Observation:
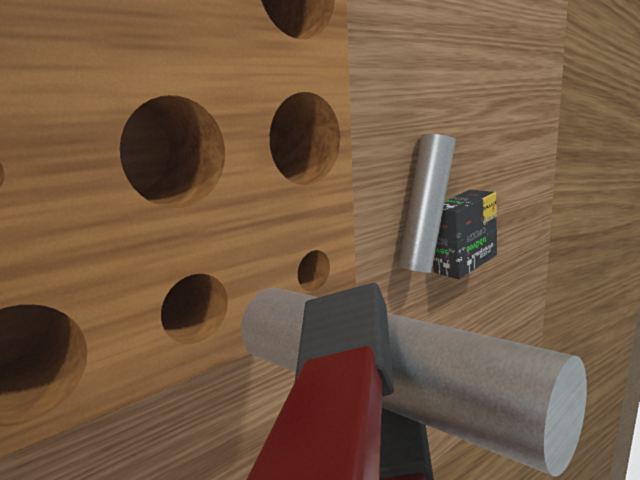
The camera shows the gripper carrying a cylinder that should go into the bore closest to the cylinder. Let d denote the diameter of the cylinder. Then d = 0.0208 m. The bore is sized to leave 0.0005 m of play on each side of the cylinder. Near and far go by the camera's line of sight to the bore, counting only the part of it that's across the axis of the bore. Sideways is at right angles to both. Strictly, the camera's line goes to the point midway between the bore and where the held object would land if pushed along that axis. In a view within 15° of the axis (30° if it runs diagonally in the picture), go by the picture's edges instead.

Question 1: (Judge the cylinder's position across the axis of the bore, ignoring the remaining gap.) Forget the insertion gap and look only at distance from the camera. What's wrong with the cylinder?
Too far from the camera.
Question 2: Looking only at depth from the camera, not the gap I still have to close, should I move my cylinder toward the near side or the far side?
Toward the near side.
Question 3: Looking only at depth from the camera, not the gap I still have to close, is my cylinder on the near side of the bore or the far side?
It's on the far side.
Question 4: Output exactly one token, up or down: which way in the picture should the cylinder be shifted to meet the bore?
down
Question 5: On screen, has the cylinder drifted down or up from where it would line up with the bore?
Up
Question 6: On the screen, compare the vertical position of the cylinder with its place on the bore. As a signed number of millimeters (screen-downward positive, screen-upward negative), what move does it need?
+7 mm
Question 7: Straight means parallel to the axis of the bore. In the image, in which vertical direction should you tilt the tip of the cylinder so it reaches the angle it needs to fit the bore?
Up
